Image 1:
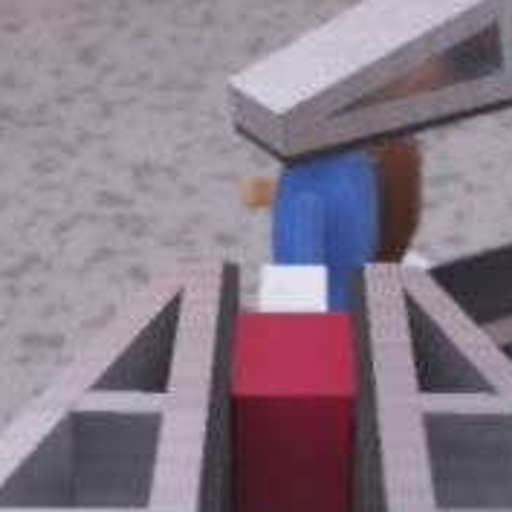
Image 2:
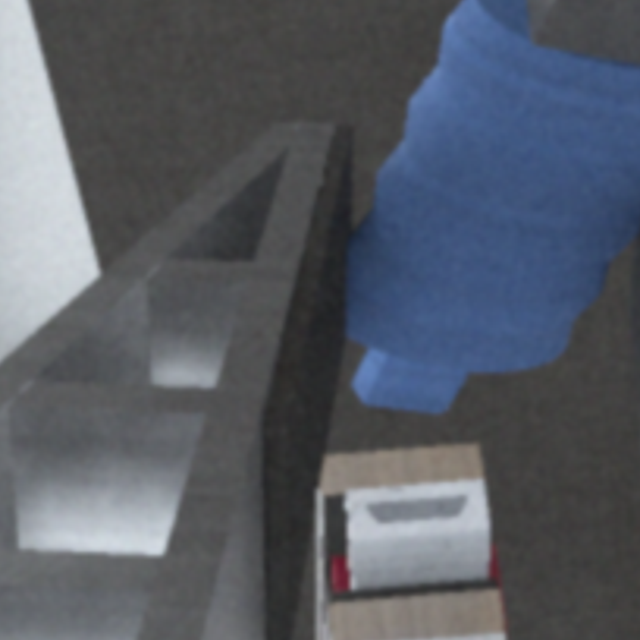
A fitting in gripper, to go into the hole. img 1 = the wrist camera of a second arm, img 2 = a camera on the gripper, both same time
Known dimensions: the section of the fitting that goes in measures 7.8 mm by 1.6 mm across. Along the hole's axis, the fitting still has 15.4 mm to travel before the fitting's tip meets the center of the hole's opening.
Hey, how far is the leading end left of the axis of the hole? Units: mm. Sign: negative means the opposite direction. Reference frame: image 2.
1.0

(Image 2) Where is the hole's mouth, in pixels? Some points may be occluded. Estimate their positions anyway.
[417, 509]

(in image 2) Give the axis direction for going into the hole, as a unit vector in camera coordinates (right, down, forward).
[-0.01, 0.69, 0.73]

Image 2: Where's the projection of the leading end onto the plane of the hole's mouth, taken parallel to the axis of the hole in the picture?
[404, 519]

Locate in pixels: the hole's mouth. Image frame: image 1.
[293, 332]

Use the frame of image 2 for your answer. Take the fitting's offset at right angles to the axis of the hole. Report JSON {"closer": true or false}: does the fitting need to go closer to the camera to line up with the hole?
{"closer": false}

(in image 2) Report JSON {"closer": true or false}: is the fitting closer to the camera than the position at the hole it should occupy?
{"closer": true}

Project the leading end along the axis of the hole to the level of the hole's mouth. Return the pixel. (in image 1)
[304, 319]

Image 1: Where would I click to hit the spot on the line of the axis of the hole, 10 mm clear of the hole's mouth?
[293, 281]

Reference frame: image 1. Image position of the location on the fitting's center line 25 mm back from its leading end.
[328, 221]

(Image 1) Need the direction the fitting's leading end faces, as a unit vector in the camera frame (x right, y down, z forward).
[-0.10, 0.13, -0.99]

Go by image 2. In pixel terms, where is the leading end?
[403, 399]

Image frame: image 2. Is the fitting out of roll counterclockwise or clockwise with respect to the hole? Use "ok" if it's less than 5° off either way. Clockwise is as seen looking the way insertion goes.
ok

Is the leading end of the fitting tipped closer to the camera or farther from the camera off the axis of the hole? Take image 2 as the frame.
Farther

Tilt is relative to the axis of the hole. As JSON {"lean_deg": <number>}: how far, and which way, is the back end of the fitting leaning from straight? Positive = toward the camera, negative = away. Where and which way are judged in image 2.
{"lean_deg": 5}

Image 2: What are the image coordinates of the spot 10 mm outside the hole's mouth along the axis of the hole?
[417, 433]

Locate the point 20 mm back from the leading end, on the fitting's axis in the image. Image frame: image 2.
[491, 238]

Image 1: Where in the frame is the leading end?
[303, 244]
